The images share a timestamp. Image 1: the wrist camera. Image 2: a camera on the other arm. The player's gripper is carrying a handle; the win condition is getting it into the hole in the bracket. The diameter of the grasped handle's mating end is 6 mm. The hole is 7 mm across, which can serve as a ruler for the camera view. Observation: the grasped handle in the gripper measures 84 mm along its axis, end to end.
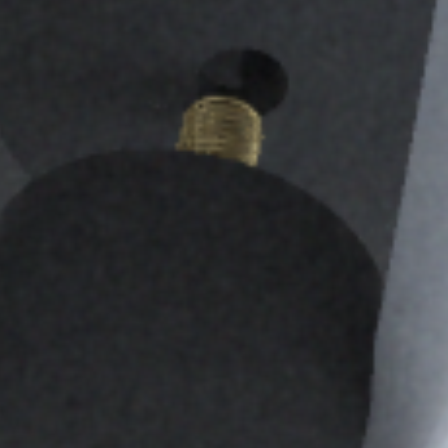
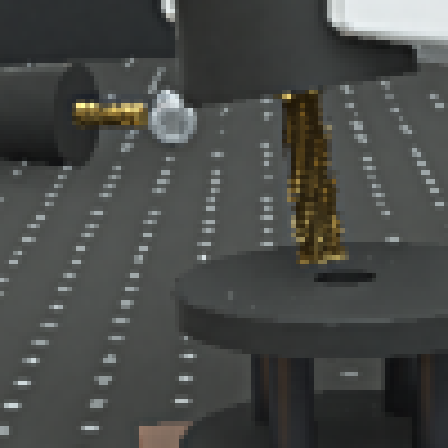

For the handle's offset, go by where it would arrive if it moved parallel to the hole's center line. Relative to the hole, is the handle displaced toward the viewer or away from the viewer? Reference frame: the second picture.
Toward the viewer

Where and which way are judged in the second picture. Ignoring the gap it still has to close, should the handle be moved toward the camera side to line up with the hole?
No

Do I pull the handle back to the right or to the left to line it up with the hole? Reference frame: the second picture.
right

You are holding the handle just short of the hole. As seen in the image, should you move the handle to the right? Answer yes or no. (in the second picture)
Yes

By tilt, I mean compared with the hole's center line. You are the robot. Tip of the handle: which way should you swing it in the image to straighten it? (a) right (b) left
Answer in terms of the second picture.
b

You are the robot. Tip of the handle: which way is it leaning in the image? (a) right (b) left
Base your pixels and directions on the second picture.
a

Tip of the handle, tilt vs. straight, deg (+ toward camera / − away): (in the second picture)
6.6°
